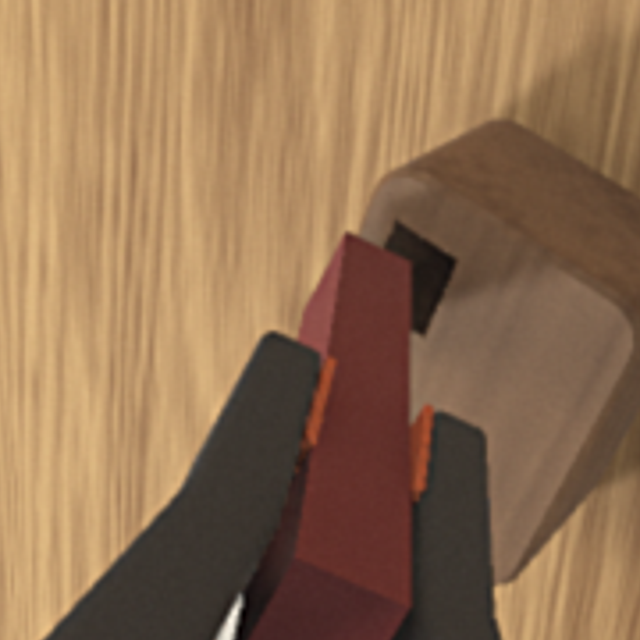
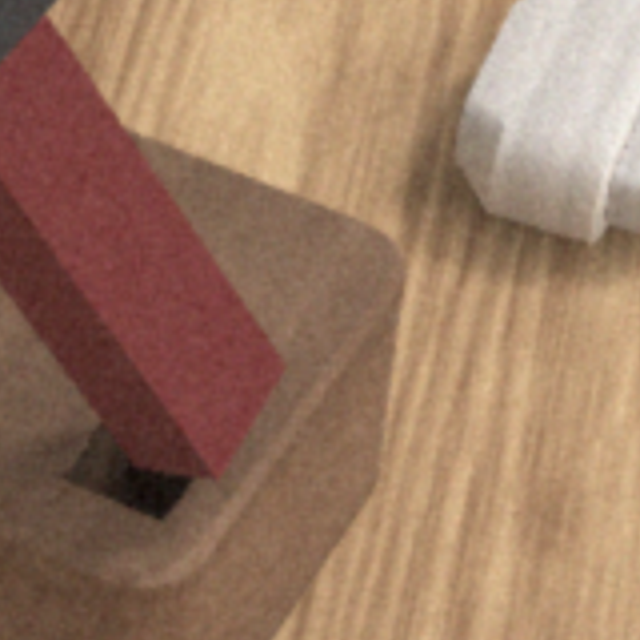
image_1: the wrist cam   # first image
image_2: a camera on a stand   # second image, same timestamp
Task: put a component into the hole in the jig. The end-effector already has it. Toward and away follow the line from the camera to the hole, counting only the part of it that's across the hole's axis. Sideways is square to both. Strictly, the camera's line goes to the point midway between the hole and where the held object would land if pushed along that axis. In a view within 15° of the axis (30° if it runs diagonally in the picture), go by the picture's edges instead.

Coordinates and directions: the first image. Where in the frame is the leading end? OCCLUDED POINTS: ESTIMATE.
x=356, y=286
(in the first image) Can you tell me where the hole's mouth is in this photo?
x=409, y=280
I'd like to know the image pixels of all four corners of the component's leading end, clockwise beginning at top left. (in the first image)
x=346, y=229, x=411, y=262, x=367, y=341, x=303, y=310
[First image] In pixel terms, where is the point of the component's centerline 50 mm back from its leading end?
x=340, y=428
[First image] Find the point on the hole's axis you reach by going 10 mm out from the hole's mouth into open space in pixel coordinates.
x=375, y=303
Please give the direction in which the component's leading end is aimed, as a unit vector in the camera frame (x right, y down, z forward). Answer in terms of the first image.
[-0.06, -0.36, 0.93]
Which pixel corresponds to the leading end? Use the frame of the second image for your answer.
x=211, y=416
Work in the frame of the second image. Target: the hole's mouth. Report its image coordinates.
x=147, y=451
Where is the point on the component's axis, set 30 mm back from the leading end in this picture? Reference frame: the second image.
x=67, y=213
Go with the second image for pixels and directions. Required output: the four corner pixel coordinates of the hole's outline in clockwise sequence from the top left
x=132, y=385, x=231, y=425, x=162, y=519, x=61, y=477
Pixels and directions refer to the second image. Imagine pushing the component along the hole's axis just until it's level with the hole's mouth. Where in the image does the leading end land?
x=207, y=455
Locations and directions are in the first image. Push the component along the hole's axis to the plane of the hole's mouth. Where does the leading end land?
x=375, y=274
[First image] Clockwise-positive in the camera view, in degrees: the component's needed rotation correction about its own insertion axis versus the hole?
-4°
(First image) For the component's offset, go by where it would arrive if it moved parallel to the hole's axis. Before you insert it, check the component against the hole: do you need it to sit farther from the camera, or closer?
Closer
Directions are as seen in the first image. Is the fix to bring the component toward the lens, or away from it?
Toward the lens, 4.8 mm.
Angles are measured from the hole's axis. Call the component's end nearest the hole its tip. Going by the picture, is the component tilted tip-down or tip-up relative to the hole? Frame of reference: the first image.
tip-up
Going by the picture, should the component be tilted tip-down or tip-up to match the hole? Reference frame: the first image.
tip-down
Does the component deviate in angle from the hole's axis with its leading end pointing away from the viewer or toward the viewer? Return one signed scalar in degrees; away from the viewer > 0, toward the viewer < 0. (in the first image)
26
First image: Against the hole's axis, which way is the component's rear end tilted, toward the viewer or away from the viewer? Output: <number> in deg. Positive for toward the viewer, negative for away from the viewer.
26
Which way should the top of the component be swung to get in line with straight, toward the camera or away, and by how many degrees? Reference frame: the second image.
Away from the camera, 3°
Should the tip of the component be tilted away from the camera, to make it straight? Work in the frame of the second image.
No
